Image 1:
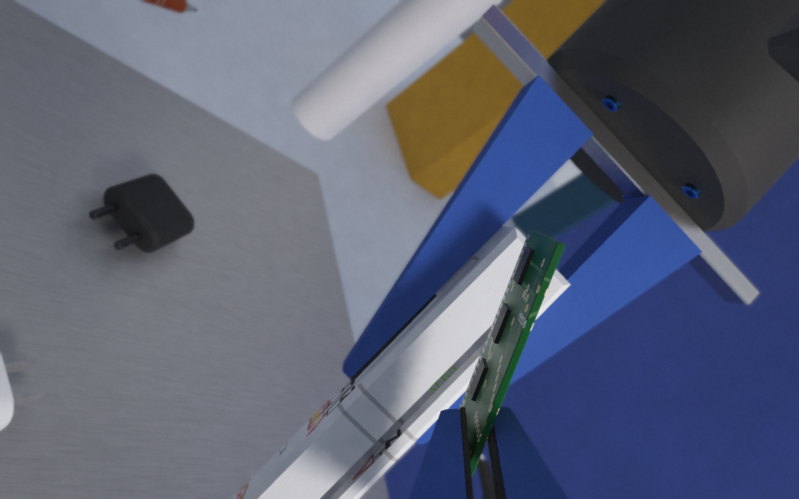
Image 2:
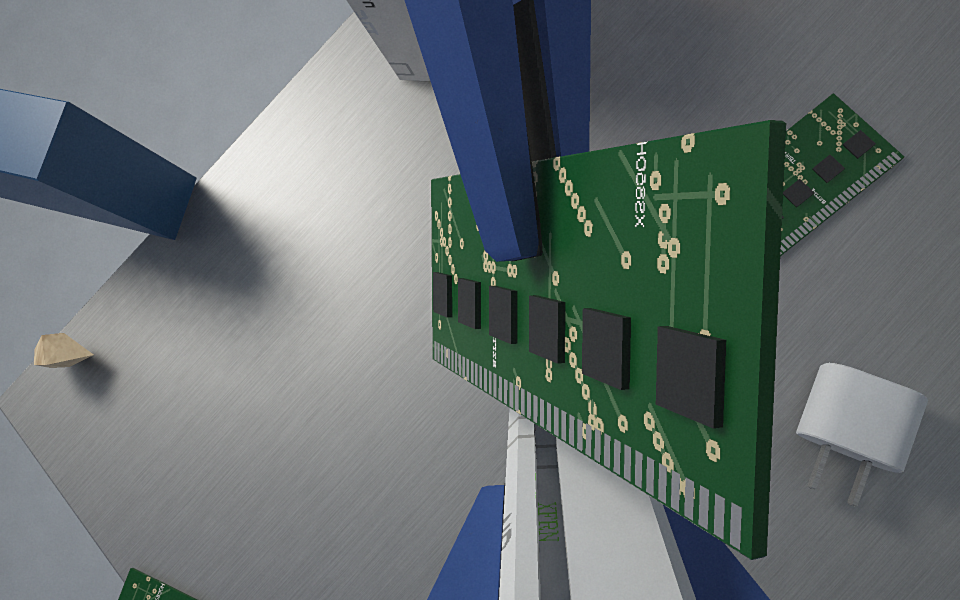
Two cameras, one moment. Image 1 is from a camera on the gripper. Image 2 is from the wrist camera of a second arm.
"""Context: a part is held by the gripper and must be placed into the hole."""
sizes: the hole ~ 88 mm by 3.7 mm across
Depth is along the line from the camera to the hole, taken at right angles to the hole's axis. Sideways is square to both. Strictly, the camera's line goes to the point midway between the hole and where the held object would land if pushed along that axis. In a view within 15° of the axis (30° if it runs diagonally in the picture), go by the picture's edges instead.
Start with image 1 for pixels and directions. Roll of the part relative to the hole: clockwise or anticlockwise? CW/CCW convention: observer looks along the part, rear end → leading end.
Anticlockwise
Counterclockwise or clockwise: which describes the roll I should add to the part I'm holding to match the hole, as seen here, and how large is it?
Clockwise, 25.1°.
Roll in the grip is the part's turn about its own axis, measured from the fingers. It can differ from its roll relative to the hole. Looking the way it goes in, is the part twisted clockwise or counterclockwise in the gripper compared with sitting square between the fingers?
It's twisted clockwise in the gripper.
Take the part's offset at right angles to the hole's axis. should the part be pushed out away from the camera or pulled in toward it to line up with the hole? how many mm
pushed out away from the camera, 3.4 mm
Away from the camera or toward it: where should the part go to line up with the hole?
Away from it
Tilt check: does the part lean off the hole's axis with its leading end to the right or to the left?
Right
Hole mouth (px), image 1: (416, 410)
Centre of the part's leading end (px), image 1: (470, 388)
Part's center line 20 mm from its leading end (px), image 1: (474, 419)
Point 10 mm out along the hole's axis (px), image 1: (420, 423)
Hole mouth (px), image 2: (546, 451)
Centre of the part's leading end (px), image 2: (530, 418)
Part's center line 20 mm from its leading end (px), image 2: (531, 273)
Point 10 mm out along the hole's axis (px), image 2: (542, 395)
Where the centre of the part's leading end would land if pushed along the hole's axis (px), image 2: (537, 503)
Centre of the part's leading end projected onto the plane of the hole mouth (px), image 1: (460, 374)
